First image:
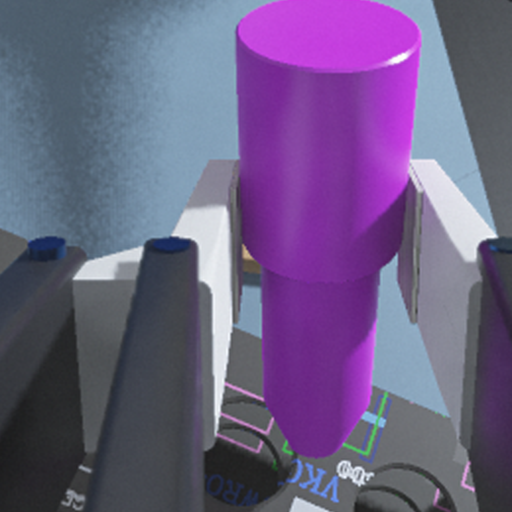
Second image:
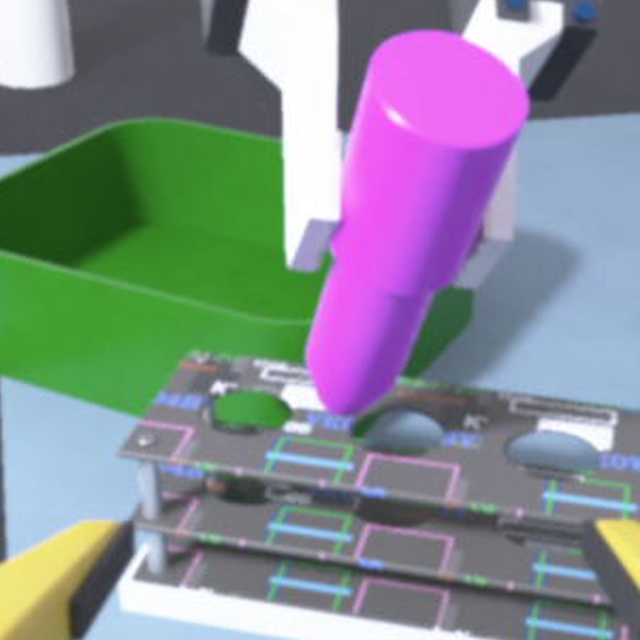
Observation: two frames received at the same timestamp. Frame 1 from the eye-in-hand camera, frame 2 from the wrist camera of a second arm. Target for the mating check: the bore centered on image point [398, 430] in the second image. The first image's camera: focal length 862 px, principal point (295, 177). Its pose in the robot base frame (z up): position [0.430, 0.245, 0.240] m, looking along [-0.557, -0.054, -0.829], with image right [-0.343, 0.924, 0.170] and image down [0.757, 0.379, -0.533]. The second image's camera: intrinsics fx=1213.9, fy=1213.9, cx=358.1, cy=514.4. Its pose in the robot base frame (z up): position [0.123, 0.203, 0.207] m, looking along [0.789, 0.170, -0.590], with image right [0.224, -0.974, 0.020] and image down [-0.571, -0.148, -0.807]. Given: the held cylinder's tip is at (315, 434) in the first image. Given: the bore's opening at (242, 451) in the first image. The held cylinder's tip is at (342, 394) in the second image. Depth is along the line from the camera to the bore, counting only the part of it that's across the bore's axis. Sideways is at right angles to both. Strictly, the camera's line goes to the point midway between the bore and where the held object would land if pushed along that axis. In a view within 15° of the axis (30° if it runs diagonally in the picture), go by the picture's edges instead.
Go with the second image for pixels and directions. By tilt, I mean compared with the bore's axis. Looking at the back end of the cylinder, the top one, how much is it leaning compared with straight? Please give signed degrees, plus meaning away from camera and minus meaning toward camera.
-23°
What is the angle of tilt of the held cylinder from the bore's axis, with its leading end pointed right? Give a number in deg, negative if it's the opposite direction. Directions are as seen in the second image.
-12
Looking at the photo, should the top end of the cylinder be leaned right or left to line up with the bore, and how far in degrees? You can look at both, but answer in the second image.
Left, 12°
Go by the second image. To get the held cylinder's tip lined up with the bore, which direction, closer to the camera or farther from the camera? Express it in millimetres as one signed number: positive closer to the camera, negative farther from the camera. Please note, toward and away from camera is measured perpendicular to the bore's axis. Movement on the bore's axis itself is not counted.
-3.3
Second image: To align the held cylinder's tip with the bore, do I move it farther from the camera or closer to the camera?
Farther
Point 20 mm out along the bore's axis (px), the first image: (254, 424)
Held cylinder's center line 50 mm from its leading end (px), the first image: (321, 248)
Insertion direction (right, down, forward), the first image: [-0.17, 0.53, 0.83]
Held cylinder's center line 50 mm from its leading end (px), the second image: (392, 252)
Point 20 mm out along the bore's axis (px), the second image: (401, 358)
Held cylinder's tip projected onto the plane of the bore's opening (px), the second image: (341, 435)
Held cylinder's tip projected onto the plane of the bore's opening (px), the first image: (305, 448)
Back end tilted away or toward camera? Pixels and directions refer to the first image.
away
